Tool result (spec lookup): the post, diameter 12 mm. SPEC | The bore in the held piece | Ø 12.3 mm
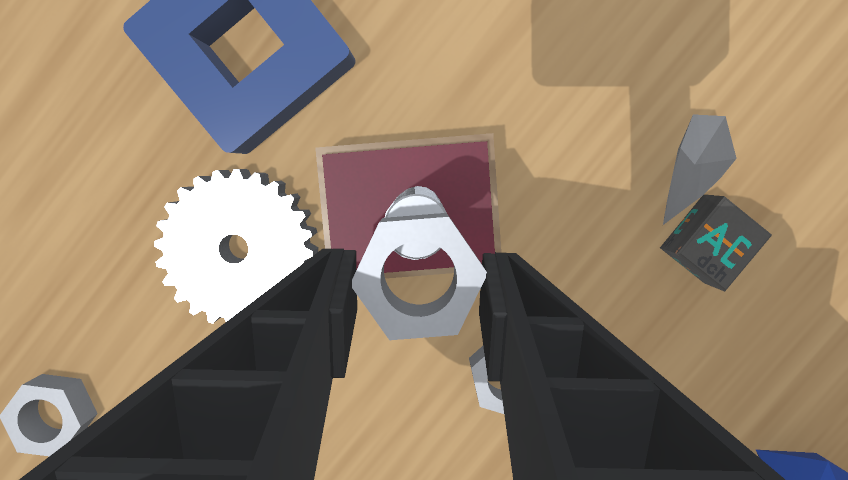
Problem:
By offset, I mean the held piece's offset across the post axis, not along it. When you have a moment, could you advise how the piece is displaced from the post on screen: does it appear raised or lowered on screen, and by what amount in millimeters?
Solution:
Lowered, 7.4 mm
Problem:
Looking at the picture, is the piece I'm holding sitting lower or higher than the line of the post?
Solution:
lower
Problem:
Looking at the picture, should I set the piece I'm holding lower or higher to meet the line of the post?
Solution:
higher
